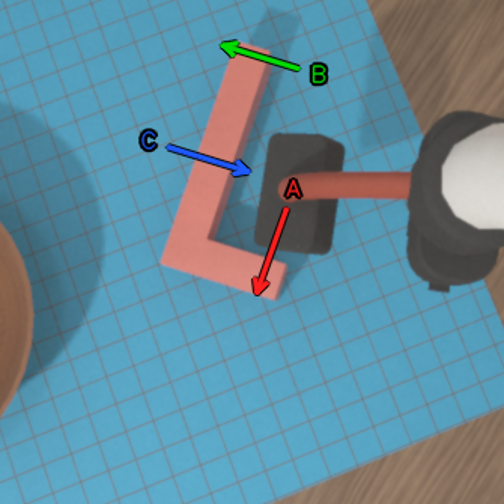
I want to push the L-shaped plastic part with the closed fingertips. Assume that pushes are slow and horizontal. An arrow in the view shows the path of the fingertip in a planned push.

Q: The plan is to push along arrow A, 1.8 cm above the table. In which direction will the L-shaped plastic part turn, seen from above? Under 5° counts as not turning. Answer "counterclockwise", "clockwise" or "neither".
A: clockwise
